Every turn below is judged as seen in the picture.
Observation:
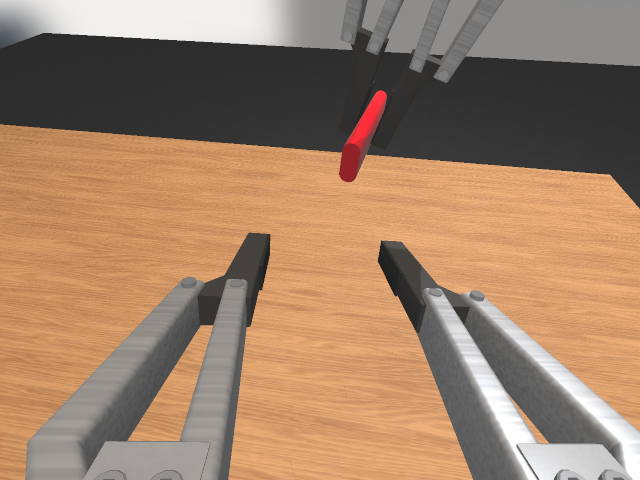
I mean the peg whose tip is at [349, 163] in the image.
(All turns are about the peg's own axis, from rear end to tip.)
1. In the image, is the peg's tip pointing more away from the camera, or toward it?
Toward
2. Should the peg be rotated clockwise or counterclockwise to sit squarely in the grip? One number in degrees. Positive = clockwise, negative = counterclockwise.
+11.8
